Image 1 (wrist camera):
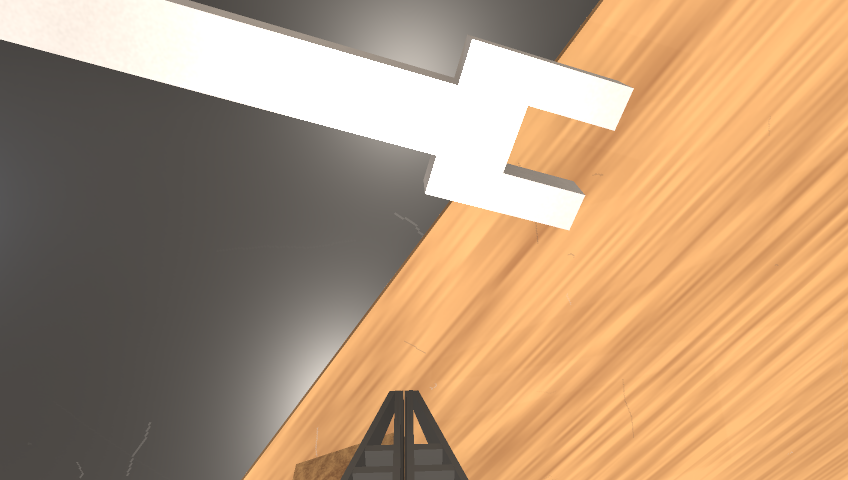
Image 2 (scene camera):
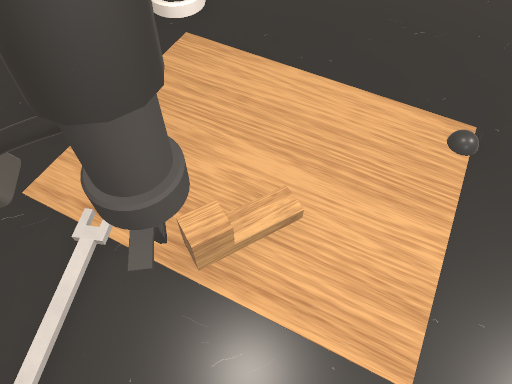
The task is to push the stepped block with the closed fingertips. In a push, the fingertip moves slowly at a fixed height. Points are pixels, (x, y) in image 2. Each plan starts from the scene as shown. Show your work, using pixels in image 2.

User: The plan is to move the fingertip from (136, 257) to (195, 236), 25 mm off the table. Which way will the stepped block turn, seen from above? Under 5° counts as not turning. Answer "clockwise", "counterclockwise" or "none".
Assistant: Center of mass: (230, 227)
The line of the push goes through the center of mass.
That leaves almost no lever to turn it.
Answer: none

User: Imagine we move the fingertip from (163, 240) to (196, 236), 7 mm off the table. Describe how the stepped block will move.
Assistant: Center of mass: (230, 227)
Looking along the push, its line passes 1 mm left of the center of mass.
That leaves almost no lever to turn it.
Answer: It slides along with almost no turn.

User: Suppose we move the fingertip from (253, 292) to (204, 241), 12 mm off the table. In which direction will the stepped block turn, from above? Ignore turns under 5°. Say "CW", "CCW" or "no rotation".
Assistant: Center of mass: (230, 227)
Looking along the push, its line passes 26 mm left of the center of mass.
Pushing on the left turns it clockwise.
Answer: CW
